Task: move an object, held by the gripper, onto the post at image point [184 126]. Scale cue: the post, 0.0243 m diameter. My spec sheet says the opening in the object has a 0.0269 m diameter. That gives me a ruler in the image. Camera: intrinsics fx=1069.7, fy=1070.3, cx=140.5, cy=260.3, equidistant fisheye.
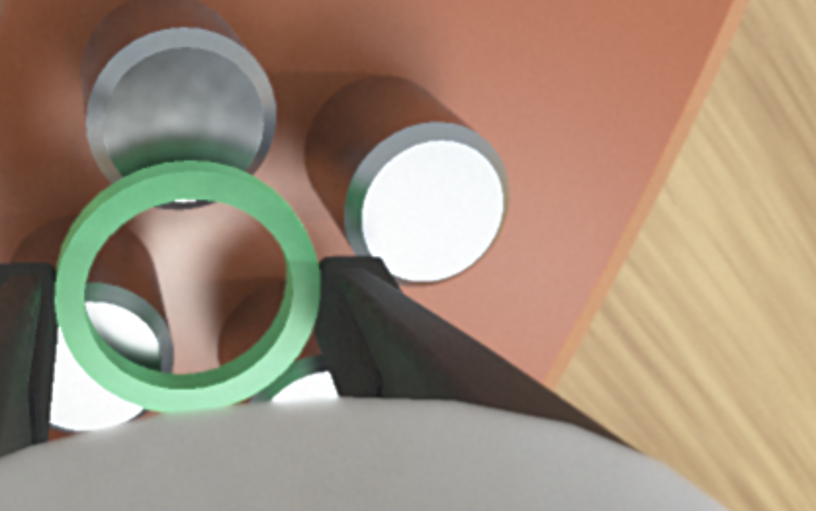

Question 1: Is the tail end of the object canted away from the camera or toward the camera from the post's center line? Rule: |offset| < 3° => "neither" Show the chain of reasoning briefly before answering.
If it were straight, the object would be seen about 27° from end-on
It's seen about 25° from end-on
Its tail end leans 27 - 25 = 2° toward the camera, so its leading end points away from the camera
Final answer: neither
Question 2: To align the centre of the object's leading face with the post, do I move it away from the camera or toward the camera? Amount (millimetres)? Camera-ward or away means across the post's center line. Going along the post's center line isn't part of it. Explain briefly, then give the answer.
Leading end at (185, 284), post at (184, 126)
Gap along the axis ≈ 1.7 mm
Pushed straight on, it lands at (184, 278)
Its miss has a component of 145.2 px away from the camera
Scale that way ≈ 7.2 px/mm
Offset = 145.2 / 7.2 = 20.2 mm
Final answer: 20.2 mm toward
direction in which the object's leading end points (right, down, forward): [-0.07, -0.40, 0.92]
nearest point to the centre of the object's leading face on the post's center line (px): (185, 130)
